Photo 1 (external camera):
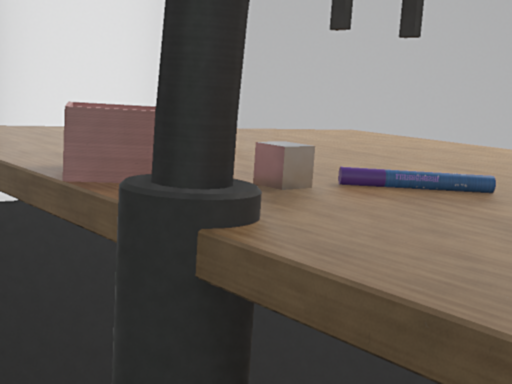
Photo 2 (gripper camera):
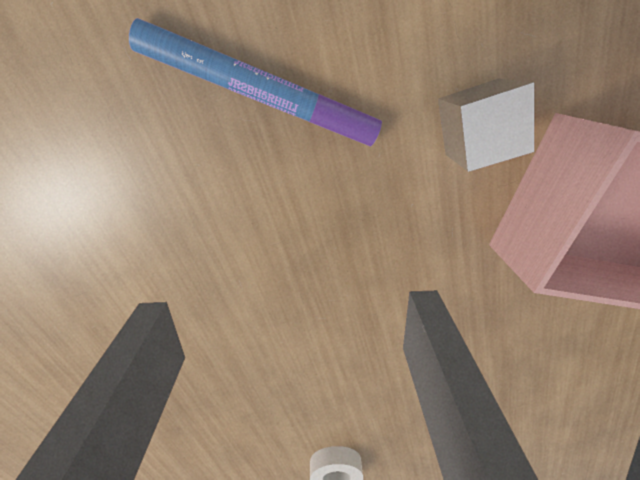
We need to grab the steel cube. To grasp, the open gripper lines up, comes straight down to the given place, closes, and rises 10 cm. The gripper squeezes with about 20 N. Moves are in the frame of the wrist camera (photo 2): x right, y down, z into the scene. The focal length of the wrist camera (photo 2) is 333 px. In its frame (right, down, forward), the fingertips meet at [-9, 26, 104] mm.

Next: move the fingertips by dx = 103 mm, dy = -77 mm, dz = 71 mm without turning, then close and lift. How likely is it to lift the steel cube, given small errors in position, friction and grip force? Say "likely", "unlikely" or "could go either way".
unlikely
